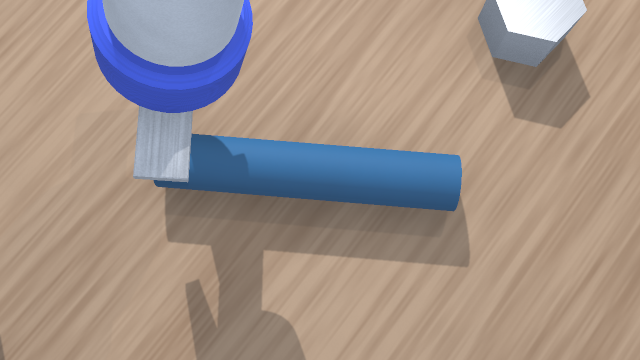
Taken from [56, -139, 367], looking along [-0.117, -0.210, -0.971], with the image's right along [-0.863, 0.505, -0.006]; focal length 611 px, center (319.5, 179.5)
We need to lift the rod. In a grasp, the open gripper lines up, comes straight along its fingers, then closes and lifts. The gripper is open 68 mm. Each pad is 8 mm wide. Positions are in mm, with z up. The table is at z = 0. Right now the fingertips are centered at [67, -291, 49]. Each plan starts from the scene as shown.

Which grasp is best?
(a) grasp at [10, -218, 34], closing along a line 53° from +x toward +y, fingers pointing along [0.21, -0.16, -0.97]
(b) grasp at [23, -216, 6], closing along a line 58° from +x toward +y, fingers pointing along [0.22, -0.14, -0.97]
(b)

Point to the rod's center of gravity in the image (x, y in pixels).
[307, 171]

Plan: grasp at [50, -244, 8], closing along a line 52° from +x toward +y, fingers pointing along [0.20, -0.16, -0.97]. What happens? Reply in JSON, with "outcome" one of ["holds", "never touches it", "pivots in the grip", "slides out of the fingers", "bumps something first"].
{"outcome": "holds"}

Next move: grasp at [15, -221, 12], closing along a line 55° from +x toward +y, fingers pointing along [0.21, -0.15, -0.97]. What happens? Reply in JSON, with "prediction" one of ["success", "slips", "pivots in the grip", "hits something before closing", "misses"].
{"prediction": "success"}

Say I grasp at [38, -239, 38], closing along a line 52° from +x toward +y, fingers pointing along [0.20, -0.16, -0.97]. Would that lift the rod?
No

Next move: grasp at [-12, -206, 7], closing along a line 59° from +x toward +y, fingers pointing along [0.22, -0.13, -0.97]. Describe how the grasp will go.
It's held firmly, and lifts cleanly.

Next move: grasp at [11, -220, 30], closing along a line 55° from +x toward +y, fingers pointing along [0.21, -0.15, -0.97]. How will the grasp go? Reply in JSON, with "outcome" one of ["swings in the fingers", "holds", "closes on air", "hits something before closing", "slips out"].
{"outcome": "slips out"}

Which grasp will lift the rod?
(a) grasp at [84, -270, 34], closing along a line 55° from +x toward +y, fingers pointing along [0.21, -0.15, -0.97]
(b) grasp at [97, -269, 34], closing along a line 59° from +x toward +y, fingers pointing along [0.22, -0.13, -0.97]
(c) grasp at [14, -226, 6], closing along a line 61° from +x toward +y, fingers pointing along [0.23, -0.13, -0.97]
(c)

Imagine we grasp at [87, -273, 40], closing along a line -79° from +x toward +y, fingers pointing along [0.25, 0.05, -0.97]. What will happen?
The fingers miss it, and close on air.

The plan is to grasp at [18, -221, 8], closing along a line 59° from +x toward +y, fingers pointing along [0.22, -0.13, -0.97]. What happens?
It's held firmly, and lifts cleanly.
